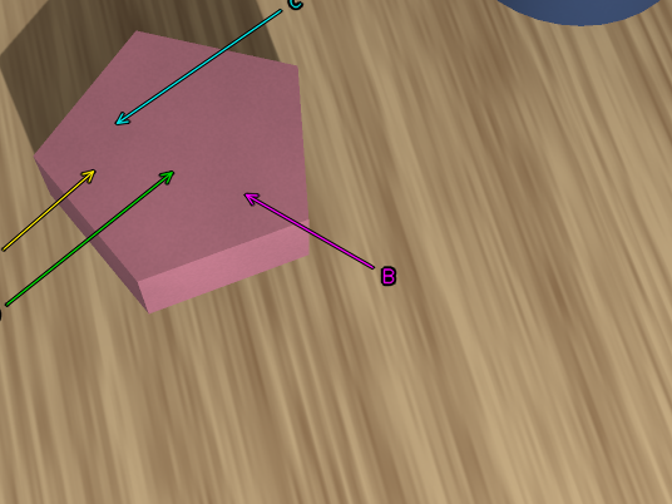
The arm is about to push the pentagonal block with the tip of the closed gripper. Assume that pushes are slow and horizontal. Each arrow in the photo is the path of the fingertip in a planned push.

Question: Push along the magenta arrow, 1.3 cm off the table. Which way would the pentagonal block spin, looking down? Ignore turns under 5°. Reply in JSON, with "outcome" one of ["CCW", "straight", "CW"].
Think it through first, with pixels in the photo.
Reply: The push goes from (372, 267) to (246, 194).
In the photo, it goes mostly left.
The center of mass is at (187, 167). Projected to the push's height, it's at (185, 160).
The push's line passes through the center of mass.
Pushing left, through the center of mass, slides it with almost no turn.
Answer: {"outcome": "straight"}
